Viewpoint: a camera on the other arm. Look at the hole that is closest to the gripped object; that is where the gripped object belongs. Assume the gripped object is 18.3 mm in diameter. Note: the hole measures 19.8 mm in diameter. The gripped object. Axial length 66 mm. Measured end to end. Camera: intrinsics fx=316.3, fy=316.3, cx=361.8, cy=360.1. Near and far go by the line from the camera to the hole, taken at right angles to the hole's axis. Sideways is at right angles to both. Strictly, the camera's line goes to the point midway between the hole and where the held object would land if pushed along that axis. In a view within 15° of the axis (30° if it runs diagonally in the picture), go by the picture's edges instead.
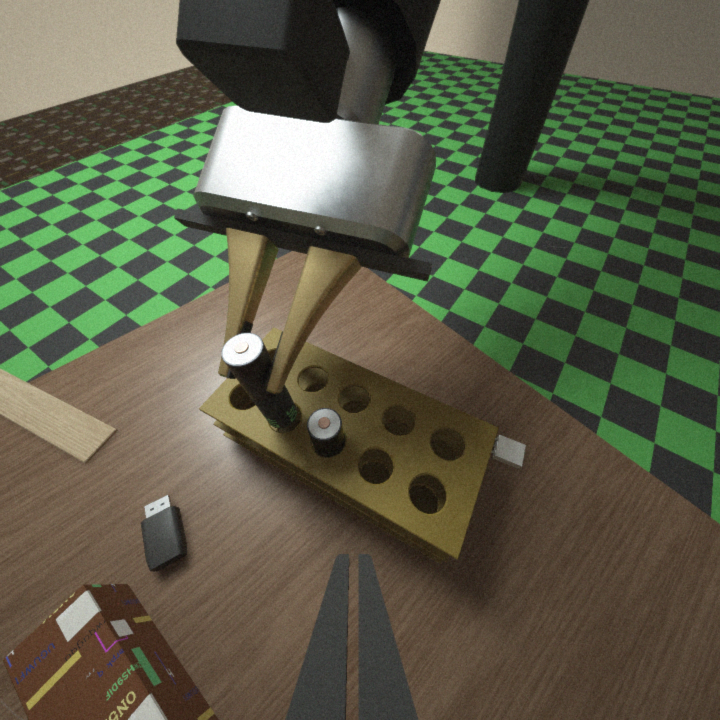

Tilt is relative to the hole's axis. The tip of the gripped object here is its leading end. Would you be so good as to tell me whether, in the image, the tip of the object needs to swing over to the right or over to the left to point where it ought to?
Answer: It needs to swing 3° over to the left.

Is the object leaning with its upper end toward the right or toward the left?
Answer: Its upper end is leaning toward the left.

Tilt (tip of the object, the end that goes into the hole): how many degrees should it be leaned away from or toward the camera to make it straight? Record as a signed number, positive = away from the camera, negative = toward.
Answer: 2°

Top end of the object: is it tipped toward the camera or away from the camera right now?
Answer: away
